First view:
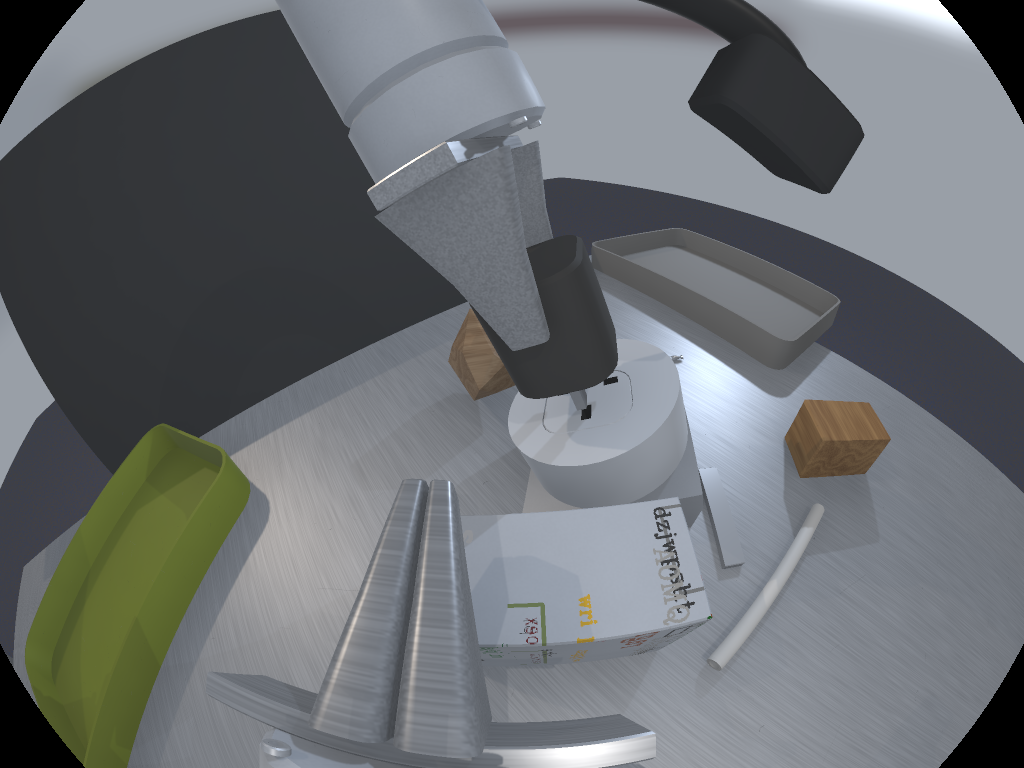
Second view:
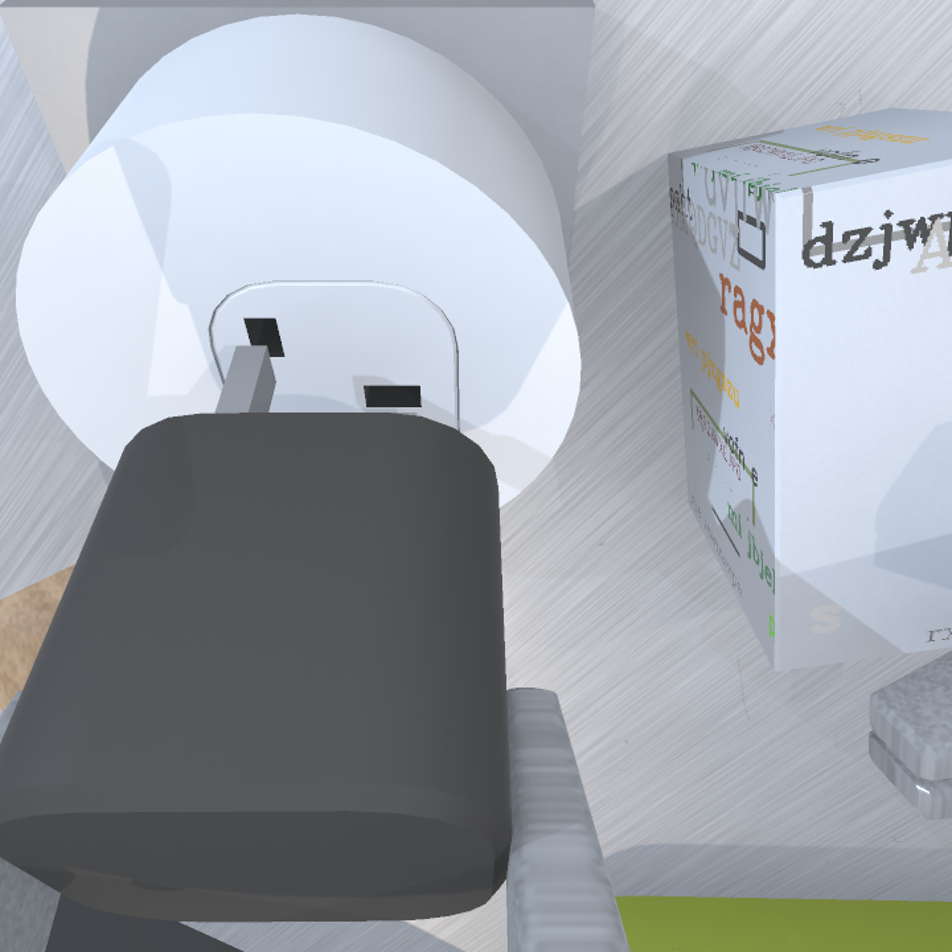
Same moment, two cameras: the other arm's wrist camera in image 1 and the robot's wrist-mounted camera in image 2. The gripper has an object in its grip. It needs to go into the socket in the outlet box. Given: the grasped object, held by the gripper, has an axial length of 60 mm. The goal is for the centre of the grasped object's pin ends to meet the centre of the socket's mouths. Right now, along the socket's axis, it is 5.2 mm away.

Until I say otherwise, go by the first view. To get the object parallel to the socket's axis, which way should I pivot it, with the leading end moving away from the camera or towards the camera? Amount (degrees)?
0 degrees
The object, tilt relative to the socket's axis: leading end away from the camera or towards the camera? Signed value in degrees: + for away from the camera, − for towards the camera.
0
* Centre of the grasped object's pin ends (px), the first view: (583, 391)
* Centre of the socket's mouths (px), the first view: (586, 400)
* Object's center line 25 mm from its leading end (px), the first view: (563, 344)
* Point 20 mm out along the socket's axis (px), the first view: (571, 364)
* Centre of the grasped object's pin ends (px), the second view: (339, 420)
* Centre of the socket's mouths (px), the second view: (343, 396)
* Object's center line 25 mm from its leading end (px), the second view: (316, 561)
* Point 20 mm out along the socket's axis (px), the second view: (325, 498)
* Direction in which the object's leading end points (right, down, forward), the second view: [-0.01, -0.75, 0.66]
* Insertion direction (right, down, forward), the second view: [0.00, -0.75, 0.66]
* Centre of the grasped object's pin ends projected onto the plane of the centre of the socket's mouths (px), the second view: (343, 396)
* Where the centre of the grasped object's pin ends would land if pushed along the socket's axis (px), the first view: (586, 400)
